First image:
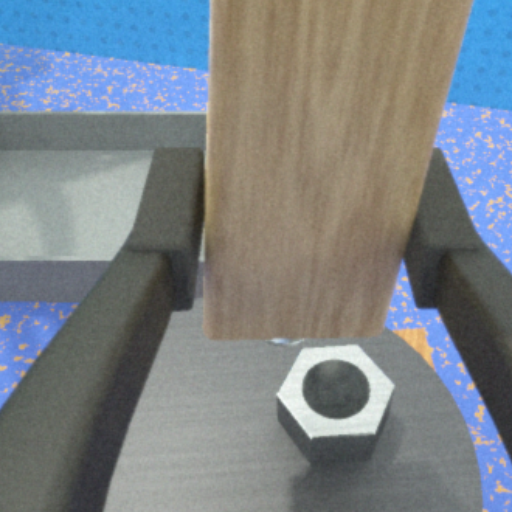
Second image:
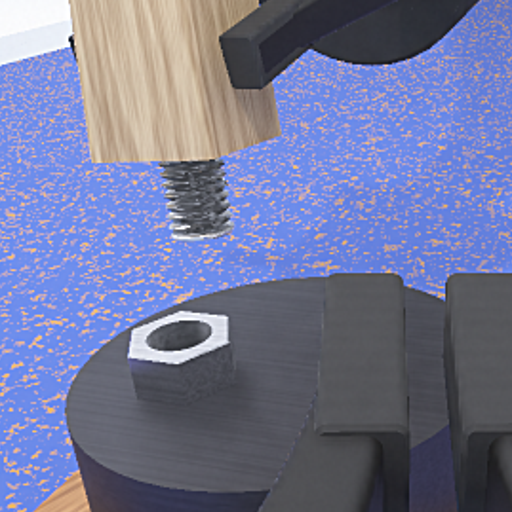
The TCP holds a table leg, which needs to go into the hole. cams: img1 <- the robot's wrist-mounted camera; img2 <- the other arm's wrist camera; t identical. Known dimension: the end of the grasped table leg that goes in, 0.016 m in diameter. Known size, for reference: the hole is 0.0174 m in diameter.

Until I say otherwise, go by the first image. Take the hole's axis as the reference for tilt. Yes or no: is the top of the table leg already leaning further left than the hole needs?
no
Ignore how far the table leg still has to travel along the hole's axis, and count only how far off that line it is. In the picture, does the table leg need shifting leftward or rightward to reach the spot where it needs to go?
It needs shifting rightward.
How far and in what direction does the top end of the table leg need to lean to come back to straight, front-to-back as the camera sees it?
8° away from the camera
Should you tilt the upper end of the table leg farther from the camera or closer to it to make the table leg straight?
farther
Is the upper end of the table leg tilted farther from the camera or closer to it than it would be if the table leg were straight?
closer
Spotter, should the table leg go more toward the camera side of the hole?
No
